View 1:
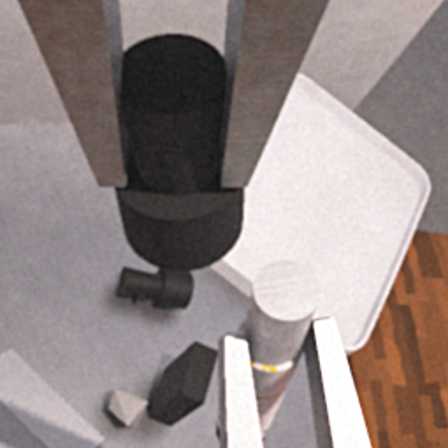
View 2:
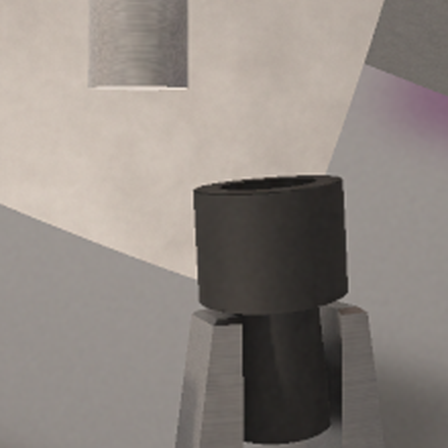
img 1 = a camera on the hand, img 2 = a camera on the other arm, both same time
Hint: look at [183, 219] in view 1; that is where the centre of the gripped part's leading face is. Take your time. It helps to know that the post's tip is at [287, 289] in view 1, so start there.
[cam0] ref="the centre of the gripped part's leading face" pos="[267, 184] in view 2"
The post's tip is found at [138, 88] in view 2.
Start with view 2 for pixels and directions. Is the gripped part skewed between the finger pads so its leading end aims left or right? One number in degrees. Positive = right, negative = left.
-4

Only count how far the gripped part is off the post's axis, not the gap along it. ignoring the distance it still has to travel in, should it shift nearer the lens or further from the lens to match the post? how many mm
nearer the lens, 14.4 mm

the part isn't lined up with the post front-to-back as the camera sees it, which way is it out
back, away from the camera

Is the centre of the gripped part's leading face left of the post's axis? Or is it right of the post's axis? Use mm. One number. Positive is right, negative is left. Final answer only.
21.8

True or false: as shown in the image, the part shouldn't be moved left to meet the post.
False

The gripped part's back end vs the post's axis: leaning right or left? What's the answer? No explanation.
Right

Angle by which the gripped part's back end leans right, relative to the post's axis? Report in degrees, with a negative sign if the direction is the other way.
4
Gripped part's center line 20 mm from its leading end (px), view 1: [178, 164]
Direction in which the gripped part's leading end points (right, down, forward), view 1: [0.09, 0.65, 0.75]
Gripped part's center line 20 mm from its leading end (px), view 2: [273, 293]
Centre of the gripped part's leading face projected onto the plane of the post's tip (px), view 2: [267, 90]
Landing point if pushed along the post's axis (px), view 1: [182, 257]
